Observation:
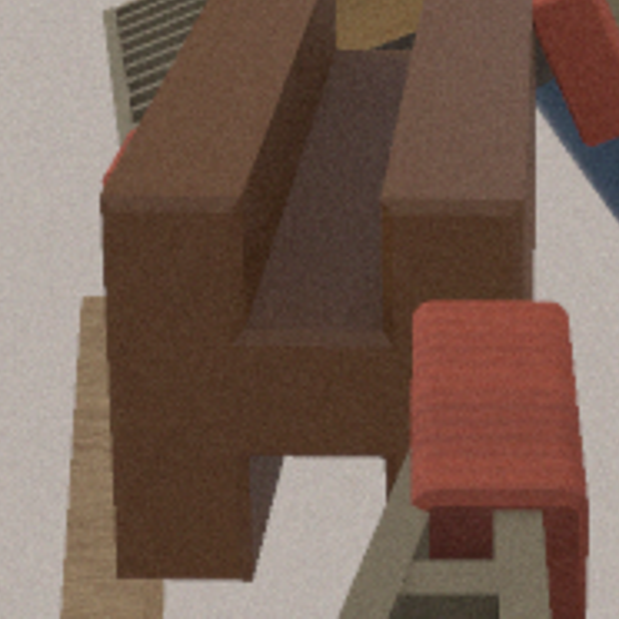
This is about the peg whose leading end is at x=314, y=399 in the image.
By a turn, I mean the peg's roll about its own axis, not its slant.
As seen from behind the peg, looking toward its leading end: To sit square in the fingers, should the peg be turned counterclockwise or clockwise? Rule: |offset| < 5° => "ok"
Clockwise

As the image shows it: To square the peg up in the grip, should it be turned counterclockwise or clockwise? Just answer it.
Counterclockwise
